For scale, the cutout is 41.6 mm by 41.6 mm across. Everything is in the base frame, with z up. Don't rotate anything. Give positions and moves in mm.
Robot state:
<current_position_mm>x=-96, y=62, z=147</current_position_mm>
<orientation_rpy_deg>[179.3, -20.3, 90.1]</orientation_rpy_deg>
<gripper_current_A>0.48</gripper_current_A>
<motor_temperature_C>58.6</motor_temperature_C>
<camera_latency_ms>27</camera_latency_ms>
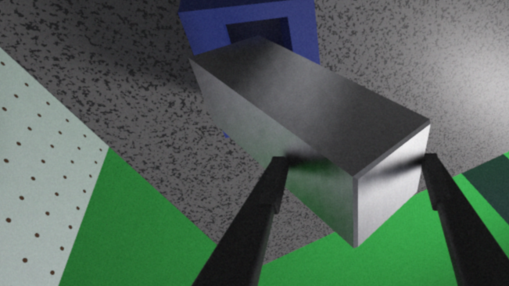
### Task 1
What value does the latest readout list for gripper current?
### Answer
0.48 A
